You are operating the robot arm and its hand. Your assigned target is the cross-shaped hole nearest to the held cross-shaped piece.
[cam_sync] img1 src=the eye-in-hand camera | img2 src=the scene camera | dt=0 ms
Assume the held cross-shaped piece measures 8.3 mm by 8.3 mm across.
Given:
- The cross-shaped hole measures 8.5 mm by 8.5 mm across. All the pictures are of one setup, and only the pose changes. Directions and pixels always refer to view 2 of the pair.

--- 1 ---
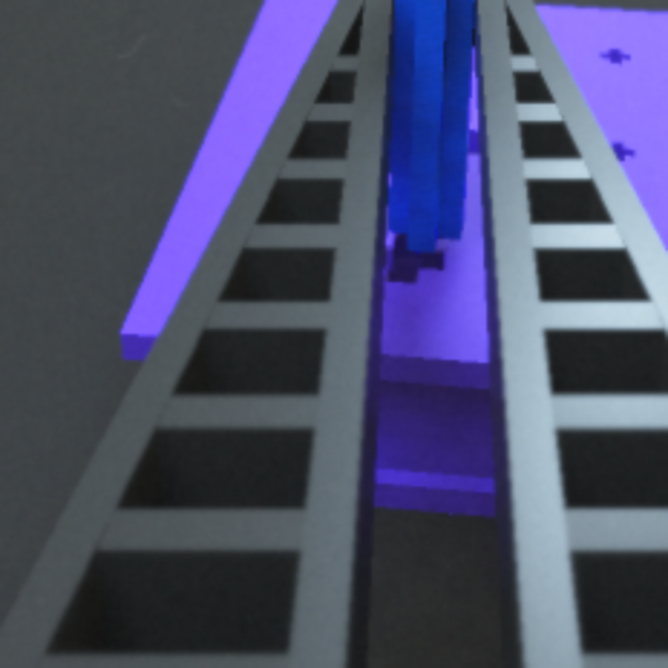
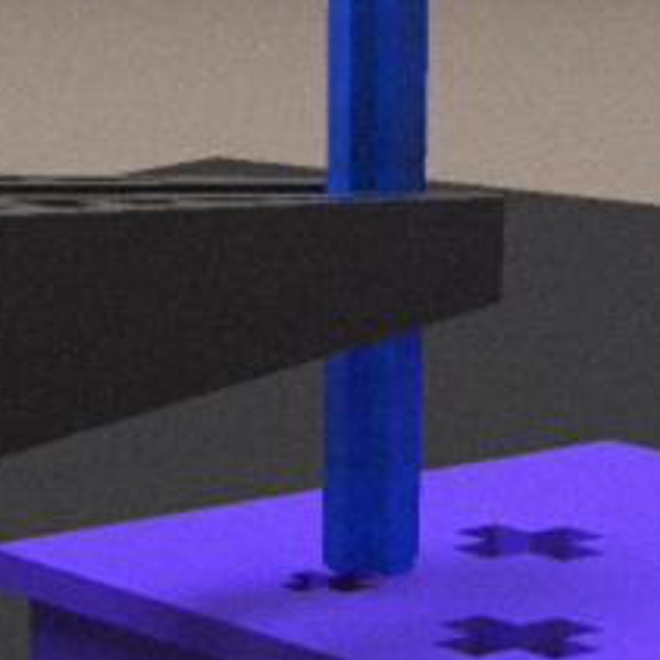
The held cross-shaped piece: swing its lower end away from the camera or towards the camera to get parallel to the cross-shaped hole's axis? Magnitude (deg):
towards, 2°
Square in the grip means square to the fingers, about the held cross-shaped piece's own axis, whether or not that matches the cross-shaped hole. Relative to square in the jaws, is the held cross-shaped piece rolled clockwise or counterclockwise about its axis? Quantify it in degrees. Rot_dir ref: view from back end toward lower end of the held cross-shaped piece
clockwise, 8°
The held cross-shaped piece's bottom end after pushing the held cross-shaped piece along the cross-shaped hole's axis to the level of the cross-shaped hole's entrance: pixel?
[370, 579]
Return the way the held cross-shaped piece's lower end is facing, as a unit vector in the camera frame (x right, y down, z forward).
[0.00, 0.94, 0.34]

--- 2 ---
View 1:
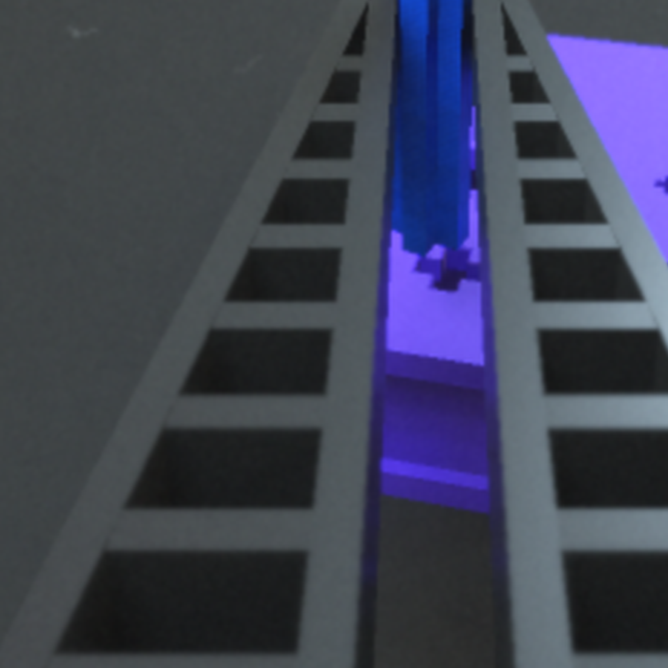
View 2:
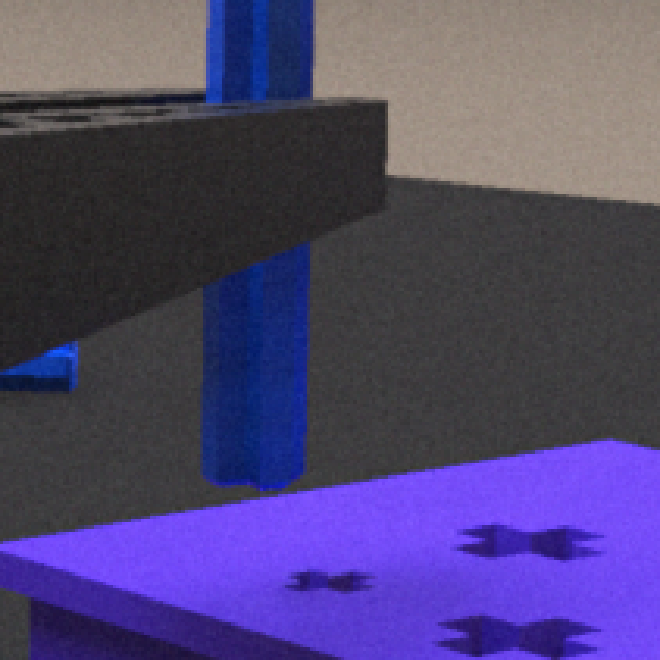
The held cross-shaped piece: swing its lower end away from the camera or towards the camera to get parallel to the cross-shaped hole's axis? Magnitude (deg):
0°
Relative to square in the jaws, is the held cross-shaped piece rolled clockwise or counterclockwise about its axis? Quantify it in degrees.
clockwise, 26°
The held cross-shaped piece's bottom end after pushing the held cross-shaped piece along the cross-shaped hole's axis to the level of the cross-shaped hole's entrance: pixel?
[251, 592]
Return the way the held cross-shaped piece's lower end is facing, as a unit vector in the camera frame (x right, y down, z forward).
[-0.01, 0.95, 0.30]

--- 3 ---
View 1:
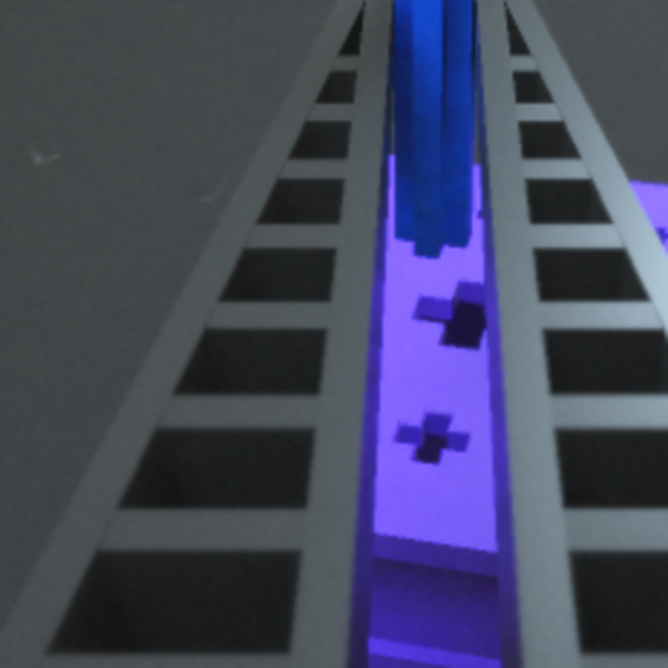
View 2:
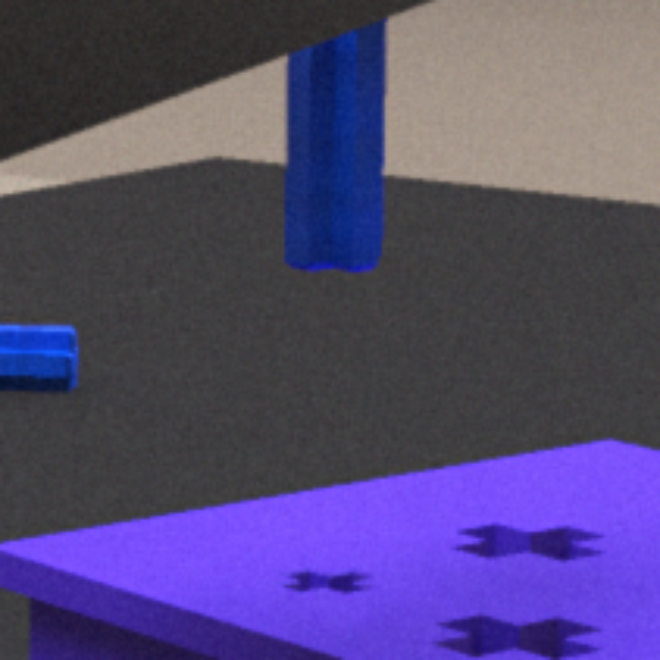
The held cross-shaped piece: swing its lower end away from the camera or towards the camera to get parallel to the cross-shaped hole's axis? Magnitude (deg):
0°
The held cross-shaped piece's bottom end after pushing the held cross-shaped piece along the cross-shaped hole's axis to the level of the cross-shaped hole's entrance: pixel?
[326, 580]
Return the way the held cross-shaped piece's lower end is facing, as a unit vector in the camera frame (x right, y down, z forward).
[-0.01, 0.95, 0.30]
